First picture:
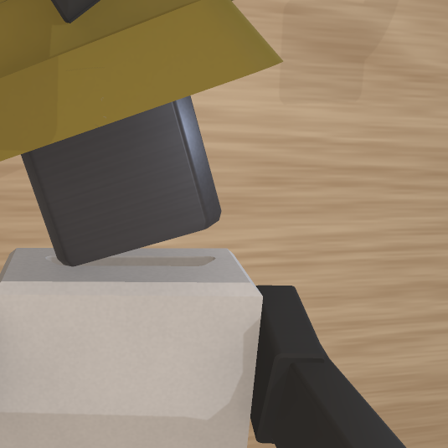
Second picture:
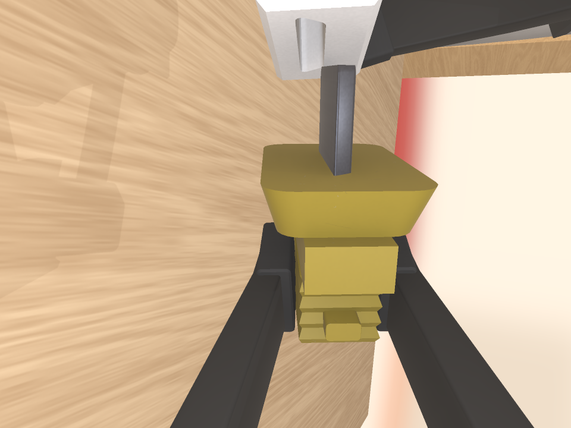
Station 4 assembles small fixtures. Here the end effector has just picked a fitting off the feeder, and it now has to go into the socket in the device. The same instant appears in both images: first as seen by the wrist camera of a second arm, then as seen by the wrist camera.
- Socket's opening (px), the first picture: [129, 260]
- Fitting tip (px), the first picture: [138, 245]
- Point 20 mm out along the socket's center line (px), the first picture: [132, 157]
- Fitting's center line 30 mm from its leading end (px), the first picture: [87, 83]
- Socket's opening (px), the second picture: [311, 48]
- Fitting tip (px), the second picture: [337, 65]
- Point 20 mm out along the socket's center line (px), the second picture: [313, 130]
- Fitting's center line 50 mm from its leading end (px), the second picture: [330, 257]
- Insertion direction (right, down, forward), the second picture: [-0.02, -1.00, 0.01]
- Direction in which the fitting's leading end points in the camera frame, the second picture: [0.00, -0.95, -0.31]
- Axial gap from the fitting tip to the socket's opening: 5 mm
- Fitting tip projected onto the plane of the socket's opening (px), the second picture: [336, 45]
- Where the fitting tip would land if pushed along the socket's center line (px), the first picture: [137, 270]
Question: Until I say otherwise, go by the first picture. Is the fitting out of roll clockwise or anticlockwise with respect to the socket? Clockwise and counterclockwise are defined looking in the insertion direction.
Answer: Clockwise
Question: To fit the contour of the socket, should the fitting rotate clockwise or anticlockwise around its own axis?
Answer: Anticlockwise
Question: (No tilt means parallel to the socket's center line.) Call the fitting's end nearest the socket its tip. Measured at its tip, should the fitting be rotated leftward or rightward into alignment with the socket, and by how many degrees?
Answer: Leftward, 18°
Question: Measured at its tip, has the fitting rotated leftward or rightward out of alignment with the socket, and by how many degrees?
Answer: Rightward, 18°
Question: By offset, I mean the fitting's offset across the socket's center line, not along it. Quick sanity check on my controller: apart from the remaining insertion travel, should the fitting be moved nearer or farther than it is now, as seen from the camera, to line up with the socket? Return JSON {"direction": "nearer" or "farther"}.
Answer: {"direction": "farther"}
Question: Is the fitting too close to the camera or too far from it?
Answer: Too close
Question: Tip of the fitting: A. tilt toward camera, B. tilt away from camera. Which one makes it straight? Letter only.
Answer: B
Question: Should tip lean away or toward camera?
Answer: away
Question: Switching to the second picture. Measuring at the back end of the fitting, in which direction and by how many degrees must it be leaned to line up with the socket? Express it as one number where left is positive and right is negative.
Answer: -3°
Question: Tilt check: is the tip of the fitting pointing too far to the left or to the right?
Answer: right
